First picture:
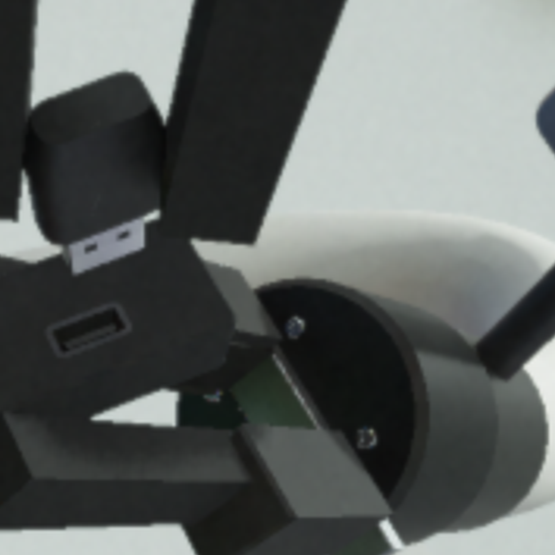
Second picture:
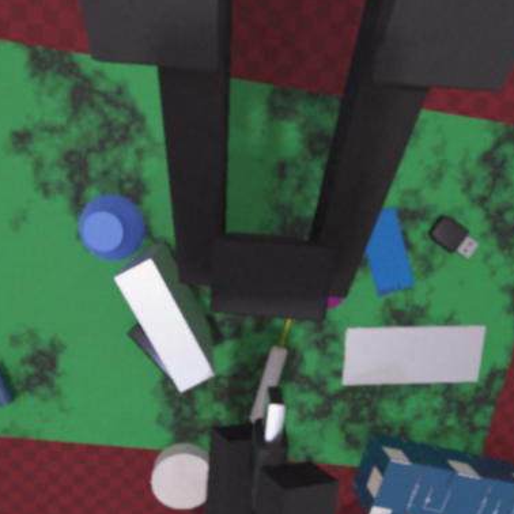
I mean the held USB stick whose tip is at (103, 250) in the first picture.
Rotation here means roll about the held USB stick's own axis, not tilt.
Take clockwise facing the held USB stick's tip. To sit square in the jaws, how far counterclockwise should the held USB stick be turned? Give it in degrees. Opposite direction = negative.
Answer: 26.4
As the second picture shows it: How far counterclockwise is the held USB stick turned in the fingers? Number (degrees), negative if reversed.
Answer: -26.4
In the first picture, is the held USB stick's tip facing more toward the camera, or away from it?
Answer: away
